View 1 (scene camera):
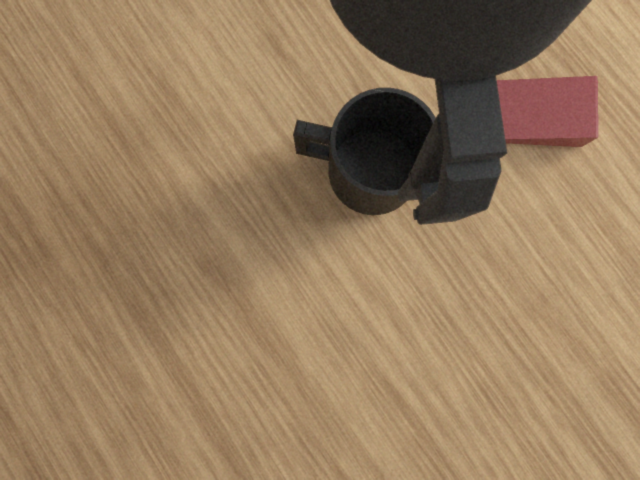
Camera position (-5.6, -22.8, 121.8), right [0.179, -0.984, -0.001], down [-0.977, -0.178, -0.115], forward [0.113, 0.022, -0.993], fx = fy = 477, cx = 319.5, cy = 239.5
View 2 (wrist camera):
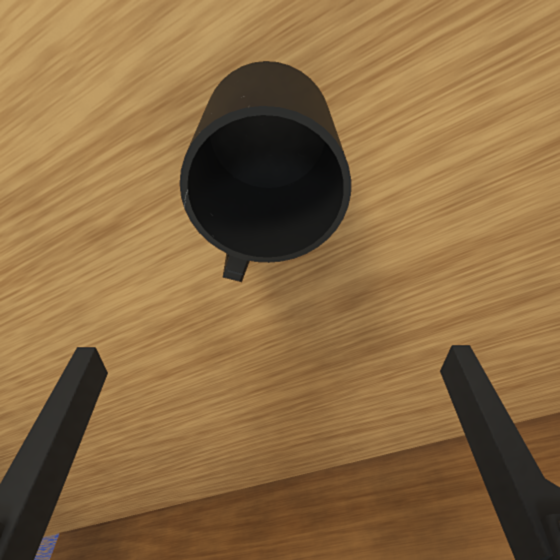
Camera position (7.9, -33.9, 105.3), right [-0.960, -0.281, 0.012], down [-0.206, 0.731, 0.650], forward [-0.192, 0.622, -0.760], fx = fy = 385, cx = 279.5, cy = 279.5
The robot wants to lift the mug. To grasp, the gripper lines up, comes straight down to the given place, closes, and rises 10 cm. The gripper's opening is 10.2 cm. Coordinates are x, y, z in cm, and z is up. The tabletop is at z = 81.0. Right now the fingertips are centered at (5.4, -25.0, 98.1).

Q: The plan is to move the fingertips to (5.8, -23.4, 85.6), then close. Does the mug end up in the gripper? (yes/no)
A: yes

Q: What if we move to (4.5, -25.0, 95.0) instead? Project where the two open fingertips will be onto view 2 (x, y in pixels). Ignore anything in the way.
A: (157, 295) and (438, 294)

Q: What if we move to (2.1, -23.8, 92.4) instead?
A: (223, 283) and (451, 282)

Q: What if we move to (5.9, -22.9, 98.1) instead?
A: (86, 395) and (398, 393)

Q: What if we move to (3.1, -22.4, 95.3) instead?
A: (186, 351) and (437, 350)

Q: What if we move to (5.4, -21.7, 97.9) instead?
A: (104, 411) and (393, 409)

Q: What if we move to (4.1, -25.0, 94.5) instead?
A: (170, 287) and (442, 287)

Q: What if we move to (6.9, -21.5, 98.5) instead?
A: (52, 422) and (354, 420)
